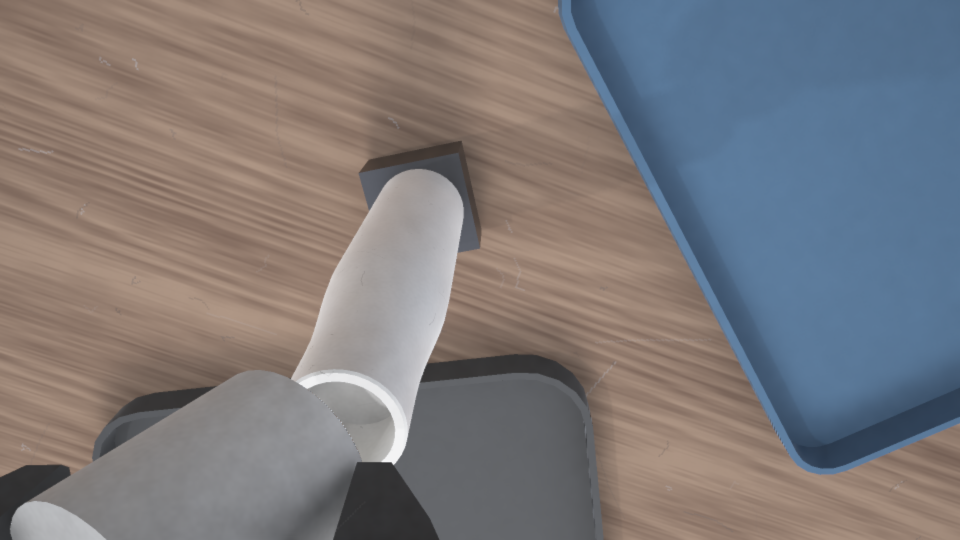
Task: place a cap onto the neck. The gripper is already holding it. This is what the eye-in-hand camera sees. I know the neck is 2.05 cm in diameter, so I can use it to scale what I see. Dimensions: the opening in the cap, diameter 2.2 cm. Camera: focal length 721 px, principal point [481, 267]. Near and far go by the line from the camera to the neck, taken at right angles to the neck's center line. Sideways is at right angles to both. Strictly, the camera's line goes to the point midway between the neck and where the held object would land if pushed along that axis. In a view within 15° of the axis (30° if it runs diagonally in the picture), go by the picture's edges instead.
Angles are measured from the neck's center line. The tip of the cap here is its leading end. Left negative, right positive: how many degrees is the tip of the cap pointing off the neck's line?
24°

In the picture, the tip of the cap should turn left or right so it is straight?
left

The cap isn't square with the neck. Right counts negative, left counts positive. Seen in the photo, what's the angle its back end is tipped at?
24°

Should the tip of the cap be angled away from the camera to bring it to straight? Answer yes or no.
yes

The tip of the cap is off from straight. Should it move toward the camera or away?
away

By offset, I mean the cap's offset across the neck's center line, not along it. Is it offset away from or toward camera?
Toward

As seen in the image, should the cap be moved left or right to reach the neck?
Right
